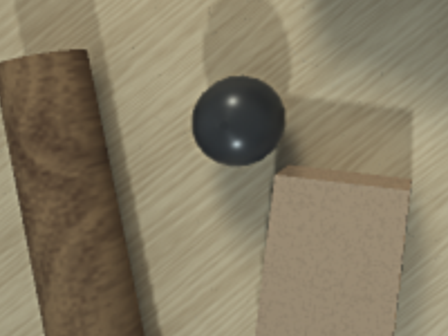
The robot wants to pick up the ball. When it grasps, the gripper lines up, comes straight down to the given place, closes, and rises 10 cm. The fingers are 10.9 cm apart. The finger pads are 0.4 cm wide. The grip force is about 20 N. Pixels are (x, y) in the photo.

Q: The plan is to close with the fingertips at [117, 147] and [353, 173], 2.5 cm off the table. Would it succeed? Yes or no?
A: No
